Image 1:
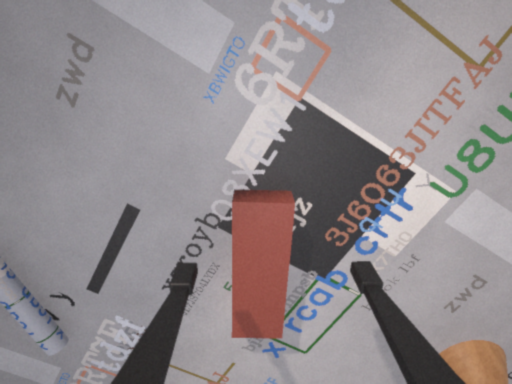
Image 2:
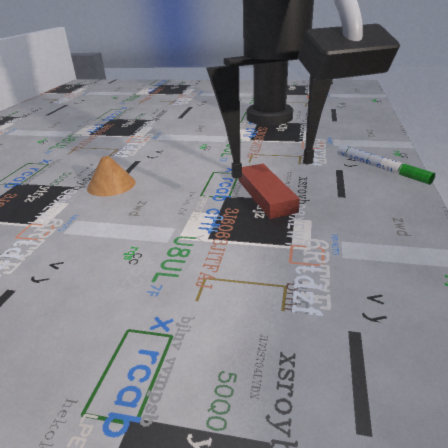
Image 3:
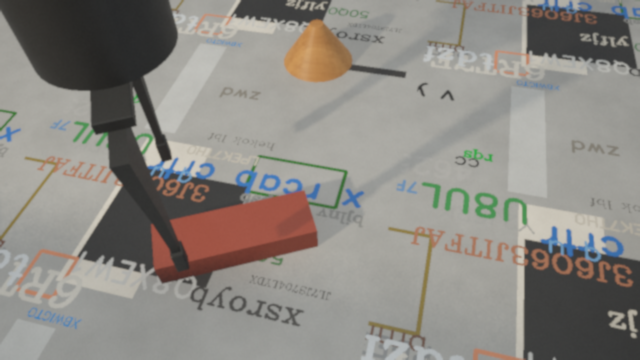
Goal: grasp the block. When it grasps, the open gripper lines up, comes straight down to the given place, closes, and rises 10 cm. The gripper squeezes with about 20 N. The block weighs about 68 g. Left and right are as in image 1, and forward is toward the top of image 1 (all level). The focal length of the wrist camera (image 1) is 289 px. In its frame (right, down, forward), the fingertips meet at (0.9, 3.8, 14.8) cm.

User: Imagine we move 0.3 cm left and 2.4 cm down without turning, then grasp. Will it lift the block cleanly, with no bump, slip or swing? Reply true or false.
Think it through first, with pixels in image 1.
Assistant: Open fingertips: (199, 242) and (331, 241)
Their height above the table: 2.5 cm
Way in: clear.
Between the pads: nothing. They close 0.6 cm short of it.
Answer: false

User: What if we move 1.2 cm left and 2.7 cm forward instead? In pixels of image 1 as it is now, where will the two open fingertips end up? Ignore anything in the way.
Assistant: (167, 221) and (331, 220)

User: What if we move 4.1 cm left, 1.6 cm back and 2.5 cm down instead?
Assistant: (140, 263) and (268, 262)

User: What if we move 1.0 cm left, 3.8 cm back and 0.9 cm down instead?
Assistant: (188, 311) and (320, 310)

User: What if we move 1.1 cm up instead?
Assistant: (193, 281) and (357, 280)
